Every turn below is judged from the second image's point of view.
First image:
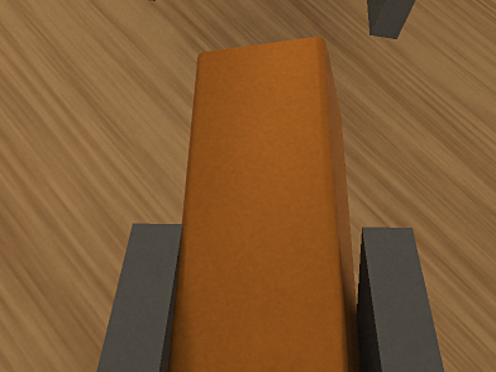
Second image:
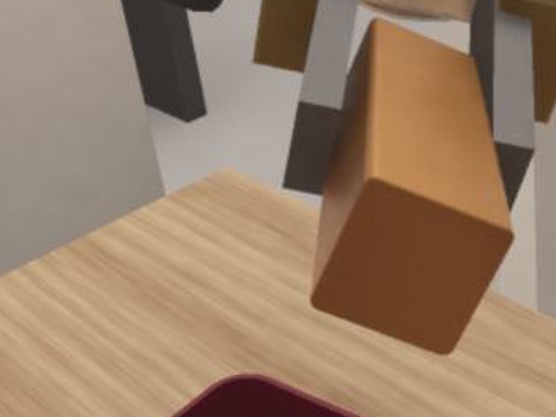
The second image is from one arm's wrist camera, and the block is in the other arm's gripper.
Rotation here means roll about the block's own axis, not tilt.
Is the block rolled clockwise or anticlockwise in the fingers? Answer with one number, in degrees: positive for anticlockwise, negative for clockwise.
-11
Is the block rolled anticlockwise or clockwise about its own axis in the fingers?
clockwise
